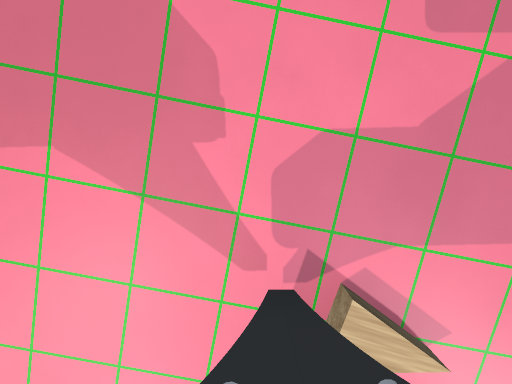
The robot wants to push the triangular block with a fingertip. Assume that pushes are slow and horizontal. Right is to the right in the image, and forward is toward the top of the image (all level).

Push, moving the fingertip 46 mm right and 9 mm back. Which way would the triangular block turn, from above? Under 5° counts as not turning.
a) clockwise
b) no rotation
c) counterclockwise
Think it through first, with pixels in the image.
The push goes from (280, 296) to (373, 314).
In the image, it goes mostly right.
The center of mass is at (368, 337).
The push's line passes above the center of mass.
Pushing right, above the center of mass, turns it clockwise.
Answer: a
